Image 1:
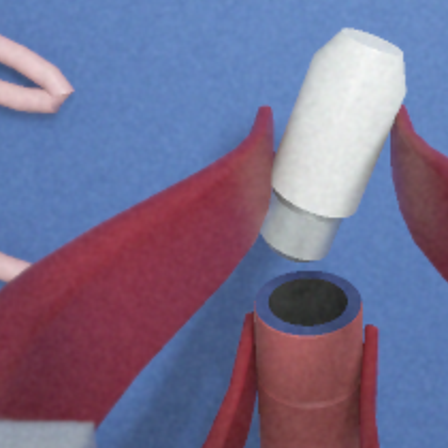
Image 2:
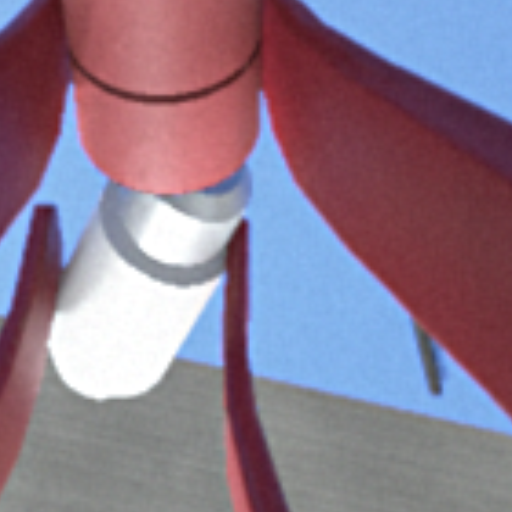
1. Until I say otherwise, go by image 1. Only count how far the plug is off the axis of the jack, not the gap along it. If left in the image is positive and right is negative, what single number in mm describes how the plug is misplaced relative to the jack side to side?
+3 mm
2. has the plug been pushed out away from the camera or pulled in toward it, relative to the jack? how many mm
pushed out away from the camera, 4 mm
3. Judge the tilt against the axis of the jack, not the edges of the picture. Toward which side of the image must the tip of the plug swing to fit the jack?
Right
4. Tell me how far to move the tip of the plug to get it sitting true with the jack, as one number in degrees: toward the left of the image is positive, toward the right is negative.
-22°
